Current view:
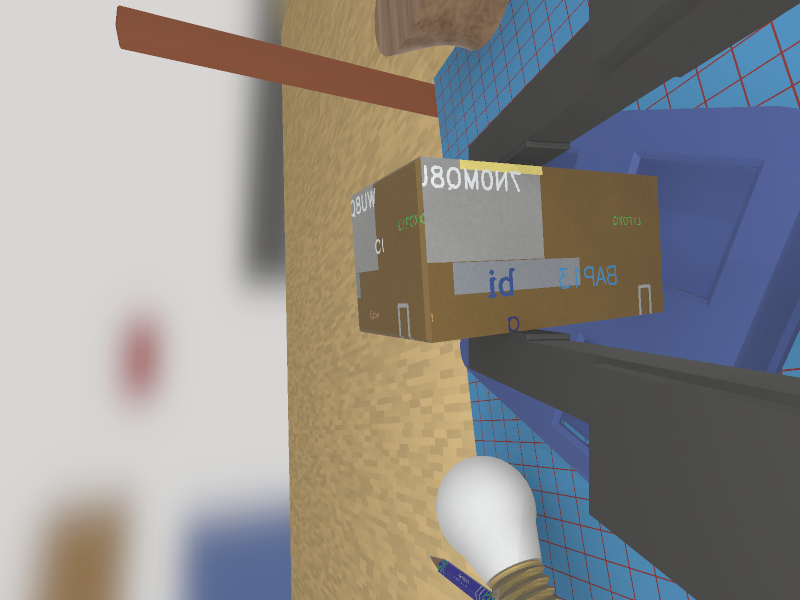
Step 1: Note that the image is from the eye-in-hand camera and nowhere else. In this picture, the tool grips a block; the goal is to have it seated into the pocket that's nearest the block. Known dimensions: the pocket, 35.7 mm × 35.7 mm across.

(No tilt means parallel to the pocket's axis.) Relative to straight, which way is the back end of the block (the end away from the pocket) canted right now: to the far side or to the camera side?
Camera side

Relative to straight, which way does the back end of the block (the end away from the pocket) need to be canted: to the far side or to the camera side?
Far side

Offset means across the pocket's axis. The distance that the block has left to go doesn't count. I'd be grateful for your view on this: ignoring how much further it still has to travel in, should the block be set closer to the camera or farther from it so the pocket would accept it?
closer

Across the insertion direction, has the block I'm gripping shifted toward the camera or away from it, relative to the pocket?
It has shifted away from the camera.

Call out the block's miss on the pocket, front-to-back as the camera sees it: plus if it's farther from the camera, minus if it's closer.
+3.0 mm

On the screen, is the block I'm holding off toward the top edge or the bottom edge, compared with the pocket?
bottom

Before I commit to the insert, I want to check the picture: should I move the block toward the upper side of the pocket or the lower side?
Move it toward the upper side in the picture.

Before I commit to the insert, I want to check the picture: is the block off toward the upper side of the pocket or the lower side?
It's off toward the lower side in the picture.

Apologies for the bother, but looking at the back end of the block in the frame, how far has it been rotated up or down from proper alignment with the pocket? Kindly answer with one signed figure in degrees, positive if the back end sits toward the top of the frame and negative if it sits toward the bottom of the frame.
-5°

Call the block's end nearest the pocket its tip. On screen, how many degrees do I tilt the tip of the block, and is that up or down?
5°, down

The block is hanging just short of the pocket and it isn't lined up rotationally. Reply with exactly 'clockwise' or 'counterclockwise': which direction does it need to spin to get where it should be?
clockwise
